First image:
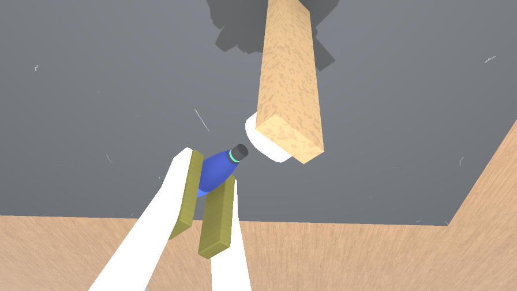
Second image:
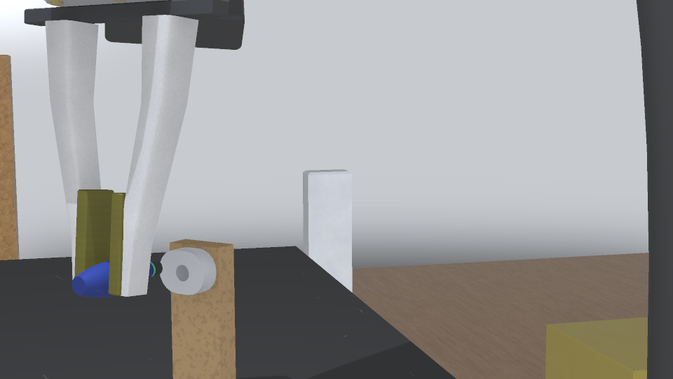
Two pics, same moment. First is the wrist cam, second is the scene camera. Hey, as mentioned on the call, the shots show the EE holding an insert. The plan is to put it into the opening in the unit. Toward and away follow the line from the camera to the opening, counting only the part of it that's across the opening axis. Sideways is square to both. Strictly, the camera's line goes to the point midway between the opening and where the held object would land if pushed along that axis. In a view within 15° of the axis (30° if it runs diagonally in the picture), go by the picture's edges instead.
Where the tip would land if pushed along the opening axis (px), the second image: (172, 263)
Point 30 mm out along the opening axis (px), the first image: (223, 172)
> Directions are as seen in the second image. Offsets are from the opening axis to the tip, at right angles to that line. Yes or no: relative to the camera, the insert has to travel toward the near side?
Yes
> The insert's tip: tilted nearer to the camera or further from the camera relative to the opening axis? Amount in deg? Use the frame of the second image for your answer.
0.4° nearer
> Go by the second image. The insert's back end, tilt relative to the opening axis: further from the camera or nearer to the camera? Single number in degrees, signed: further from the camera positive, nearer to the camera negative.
0.4
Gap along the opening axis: 9.1 mm
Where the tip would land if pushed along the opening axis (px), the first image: (257, 138)
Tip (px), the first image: (243, 149)
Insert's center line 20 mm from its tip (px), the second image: (122, 275)
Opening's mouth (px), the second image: (182, 273)
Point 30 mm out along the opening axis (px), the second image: (131, 286)
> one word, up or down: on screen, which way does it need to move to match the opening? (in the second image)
down
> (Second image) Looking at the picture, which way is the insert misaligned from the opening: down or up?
Up
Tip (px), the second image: (157, 267)
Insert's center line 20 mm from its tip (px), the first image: (213, 171)
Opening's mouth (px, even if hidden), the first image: (268, 140)
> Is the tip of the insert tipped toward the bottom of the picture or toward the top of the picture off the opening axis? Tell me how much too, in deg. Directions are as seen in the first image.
0.3° down
